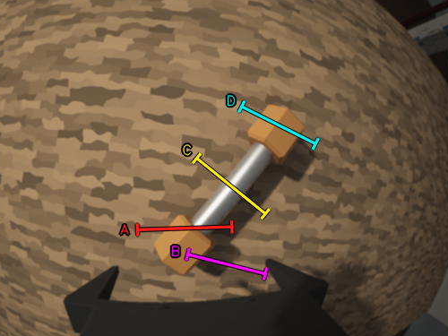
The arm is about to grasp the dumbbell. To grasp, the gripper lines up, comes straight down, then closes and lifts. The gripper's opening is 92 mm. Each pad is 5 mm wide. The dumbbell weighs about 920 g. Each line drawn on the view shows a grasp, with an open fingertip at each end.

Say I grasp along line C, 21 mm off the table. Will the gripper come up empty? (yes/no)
no
